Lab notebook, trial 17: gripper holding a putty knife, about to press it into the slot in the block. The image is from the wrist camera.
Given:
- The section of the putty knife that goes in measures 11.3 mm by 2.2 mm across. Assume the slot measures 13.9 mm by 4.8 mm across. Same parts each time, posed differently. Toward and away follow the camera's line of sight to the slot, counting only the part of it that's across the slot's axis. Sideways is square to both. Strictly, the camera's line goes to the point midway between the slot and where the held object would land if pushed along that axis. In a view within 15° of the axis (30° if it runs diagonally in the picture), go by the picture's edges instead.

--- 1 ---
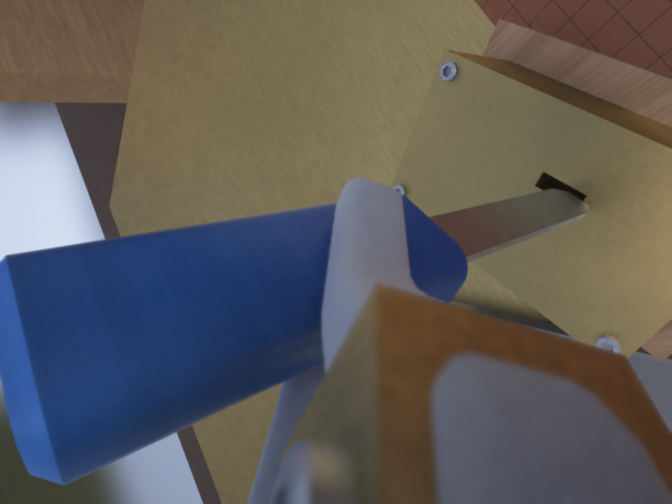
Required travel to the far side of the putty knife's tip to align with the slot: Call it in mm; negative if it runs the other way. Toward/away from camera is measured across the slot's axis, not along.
4

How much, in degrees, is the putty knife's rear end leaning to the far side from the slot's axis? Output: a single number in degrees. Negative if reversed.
1

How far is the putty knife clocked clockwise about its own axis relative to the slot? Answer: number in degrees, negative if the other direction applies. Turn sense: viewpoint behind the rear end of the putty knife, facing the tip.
5
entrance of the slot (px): (559, 190)

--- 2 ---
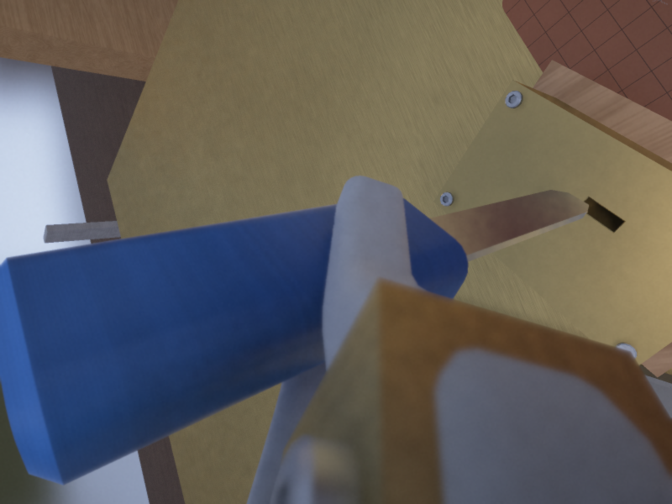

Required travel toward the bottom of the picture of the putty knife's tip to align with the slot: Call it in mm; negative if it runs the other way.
6

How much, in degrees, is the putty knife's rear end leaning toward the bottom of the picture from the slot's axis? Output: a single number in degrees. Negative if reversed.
5

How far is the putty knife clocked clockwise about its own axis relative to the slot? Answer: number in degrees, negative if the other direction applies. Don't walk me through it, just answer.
-4
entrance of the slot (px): (600, 214)

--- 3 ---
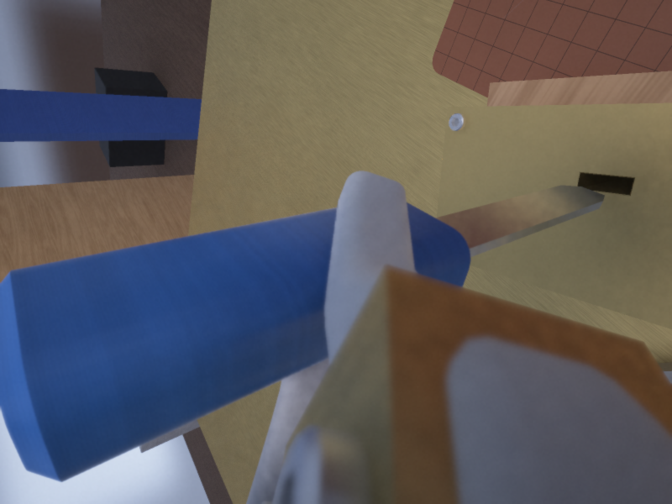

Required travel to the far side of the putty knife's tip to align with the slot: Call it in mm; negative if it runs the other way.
-1

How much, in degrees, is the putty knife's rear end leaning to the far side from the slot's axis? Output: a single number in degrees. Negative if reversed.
2

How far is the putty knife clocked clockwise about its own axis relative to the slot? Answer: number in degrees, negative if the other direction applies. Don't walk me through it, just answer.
14
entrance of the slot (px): (603, 183)

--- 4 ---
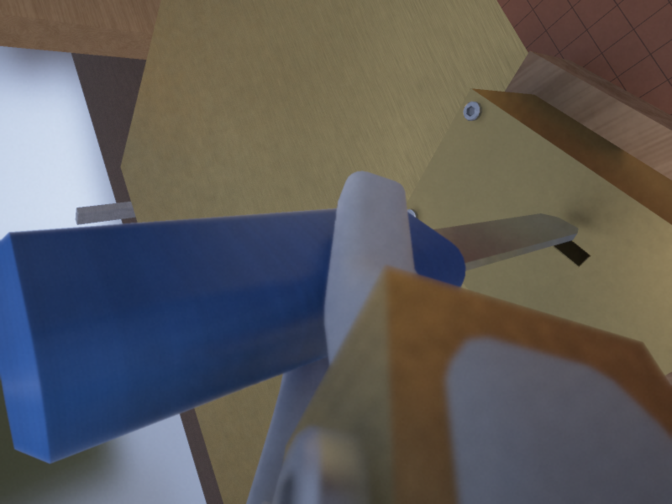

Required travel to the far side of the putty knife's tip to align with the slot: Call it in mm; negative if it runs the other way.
5

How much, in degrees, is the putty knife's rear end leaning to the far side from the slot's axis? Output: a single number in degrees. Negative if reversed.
-3

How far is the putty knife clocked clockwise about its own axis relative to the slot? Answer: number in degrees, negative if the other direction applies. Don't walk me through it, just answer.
-10
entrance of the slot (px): (564, 245)
